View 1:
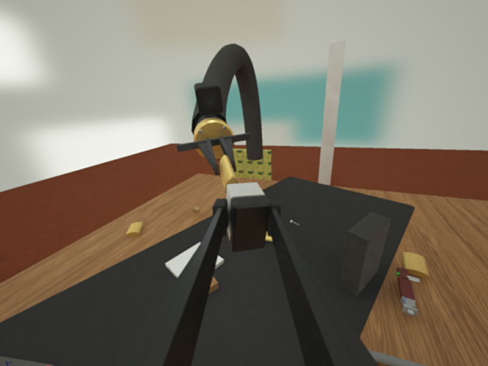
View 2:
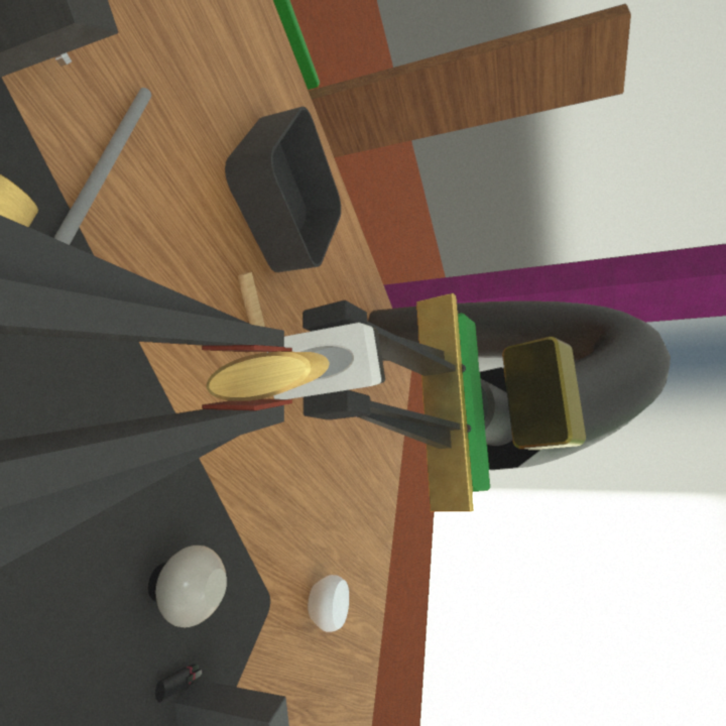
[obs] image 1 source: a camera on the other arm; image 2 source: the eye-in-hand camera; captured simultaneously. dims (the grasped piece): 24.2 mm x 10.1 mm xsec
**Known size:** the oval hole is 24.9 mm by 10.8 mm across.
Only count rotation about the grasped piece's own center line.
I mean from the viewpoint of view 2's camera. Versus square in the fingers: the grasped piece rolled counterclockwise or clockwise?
counterclockwise
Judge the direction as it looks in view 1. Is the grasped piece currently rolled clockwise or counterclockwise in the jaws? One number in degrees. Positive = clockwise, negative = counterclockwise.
12
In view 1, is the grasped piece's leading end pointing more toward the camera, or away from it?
toward
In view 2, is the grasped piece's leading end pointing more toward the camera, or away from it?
away
